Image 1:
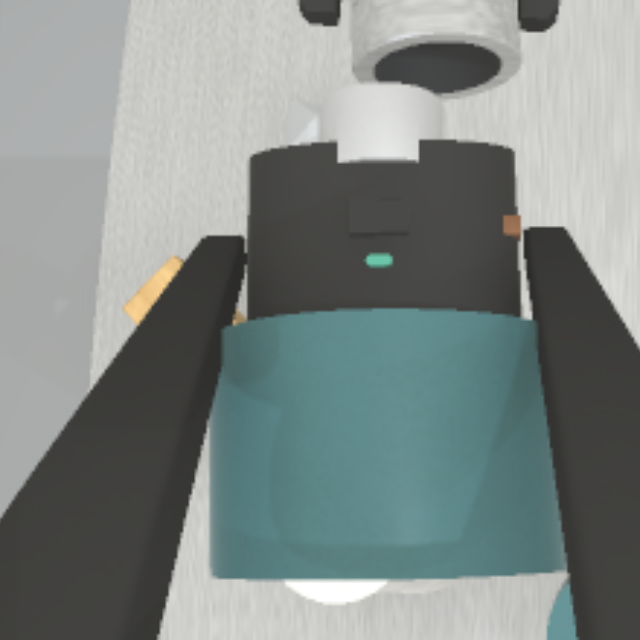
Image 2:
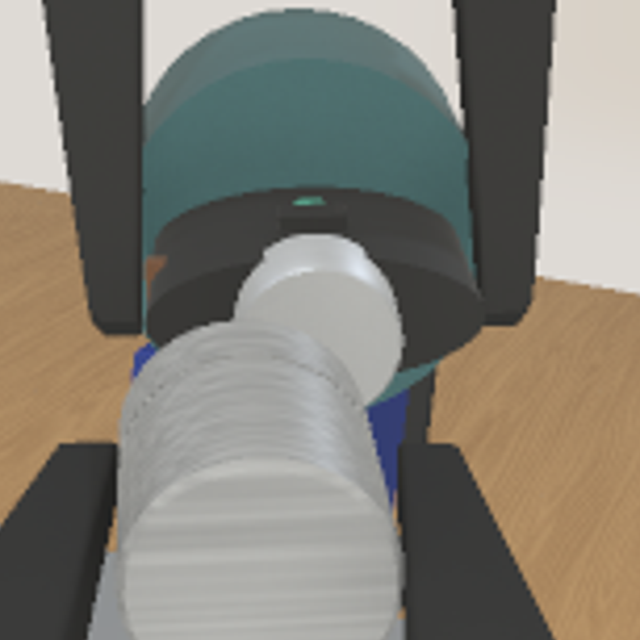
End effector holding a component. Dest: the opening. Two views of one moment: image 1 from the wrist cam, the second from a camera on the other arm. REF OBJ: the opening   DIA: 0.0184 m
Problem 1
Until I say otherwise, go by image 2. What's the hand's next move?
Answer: Tilt the component's back end 2° left and 2° toward the camera, pivoting on its tip. Move the component 8.8 mm left and 4.7 mm away from the camera. Then guide it straight in.
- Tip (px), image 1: (380, 104)
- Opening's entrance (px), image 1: (437, 69)
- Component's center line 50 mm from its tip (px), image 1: (386, 476)
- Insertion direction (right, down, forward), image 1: [-0.08, -0.93, 0.37]
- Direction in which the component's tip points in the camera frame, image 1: [-0.04, -0.94, 0.34]
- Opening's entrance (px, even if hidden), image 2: (243, 433)
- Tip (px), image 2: (319, 346)
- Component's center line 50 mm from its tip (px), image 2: (300, 200)
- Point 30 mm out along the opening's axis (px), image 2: (230, 316)
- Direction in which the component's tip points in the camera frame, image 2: [0.08, 0.32, -0.94]
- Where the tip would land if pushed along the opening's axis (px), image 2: (325, 375)
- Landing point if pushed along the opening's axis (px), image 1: (378, 56)

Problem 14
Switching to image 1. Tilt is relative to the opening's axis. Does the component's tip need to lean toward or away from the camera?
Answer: It needs to lean away from the camera.

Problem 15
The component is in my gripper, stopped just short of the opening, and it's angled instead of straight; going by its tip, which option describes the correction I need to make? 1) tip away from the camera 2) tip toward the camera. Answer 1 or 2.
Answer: 1
